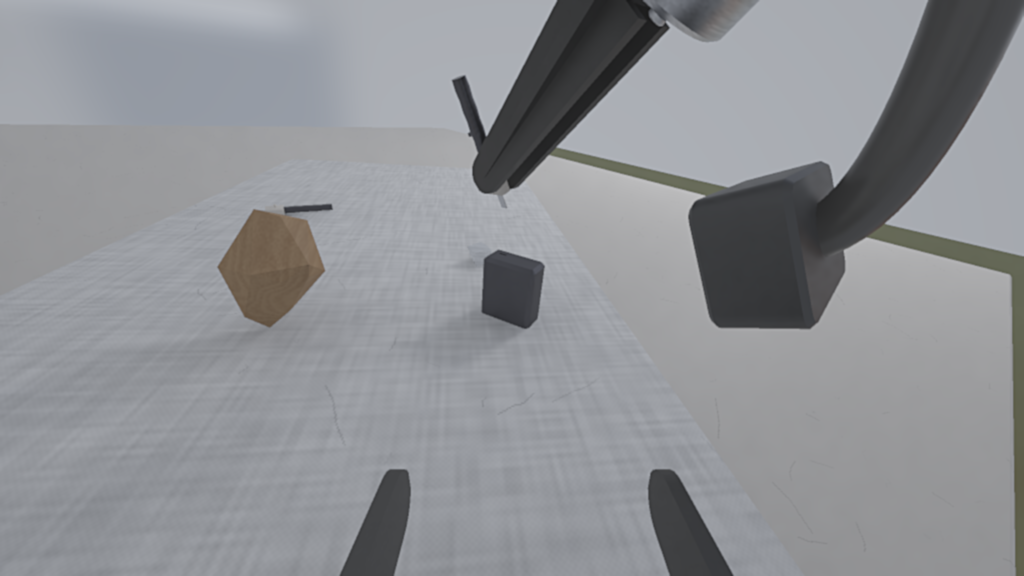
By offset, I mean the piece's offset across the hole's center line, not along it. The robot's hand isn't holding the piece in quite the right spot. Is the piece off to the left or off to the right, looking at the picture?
It's off to the left.
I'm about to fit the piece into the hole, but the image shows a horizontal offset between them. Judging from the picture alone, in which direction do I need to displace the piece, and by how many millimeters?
Right, 0.9 mm.
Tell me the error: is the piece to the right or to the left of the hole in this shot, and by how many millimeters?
To the left, 0.9 millimeters
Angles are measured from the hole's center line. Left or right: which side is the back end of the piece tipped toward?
Left
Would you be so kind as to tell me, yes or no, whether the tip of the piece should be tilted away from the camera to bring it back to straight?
No
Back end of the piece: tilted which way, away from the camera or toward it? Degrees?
Toward the camera, 9.9°
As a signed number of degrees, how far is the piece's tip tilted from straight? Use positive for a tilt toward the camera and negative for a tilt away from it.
-9.9°
